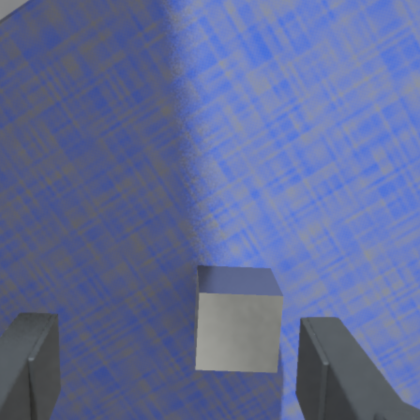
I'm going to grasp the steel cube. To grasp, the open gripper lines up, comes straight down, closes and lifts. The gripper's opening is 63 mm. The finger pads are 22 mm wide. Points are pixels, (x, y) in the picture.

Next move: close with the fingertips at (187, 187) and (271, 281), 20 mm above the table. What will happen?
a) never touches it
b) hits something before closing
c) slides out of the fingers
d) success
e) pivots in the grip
b
